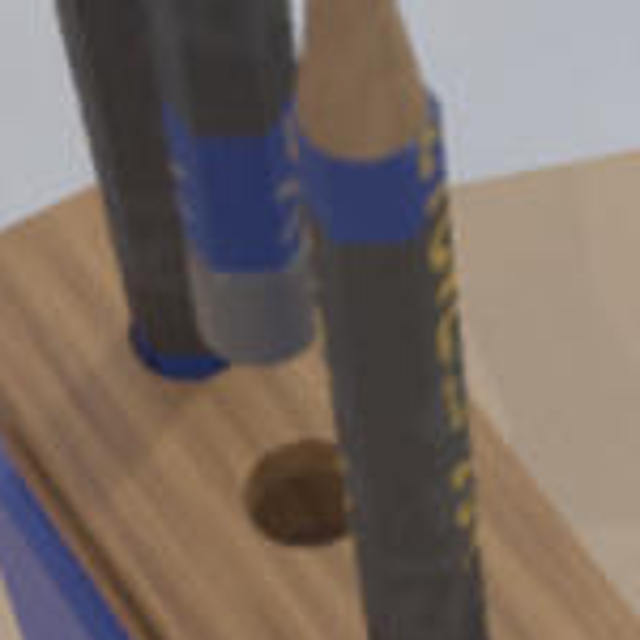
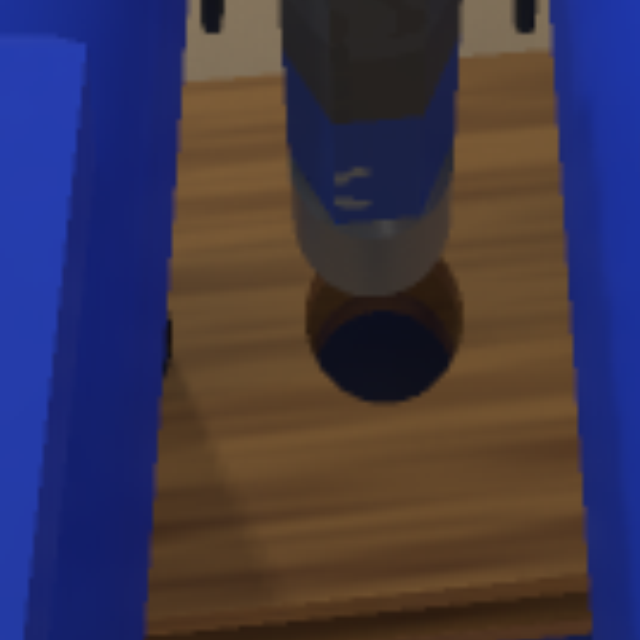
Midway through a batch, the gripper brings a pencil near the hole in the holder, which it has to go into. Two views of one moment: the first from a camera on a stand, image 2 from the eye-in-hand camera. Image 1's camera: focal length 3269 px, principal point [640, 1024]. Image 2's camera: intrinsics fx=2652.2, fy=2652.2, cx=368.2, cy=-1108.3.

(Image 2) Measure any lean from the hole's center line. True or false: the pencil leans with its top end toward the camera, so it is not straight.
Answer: False
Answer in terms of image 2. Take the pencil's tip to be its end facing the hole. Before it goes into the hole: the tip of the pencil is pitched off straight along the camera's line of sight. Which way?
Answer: Toward the lens
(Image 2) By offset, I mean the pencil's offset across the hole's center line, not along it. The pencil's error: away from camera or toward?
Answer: Toward the camera.
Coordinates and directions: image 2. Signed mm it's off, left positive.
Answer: 1 mm
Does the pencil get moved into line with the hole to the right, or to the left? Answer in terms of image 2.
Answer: right
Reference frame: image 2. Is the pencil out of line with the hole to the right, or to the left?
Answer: left
